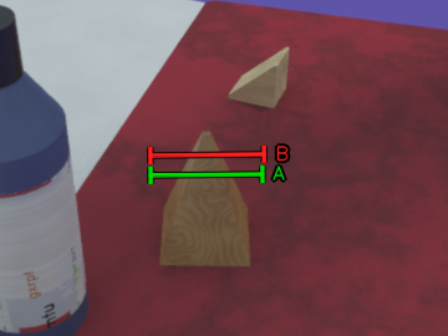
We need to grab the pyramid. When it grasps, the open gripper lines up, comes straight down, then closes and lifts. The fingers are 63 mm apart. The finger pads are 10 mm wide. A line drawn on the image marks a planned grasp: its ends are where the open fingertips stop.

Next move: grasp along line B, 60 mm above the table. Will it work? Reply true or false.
true
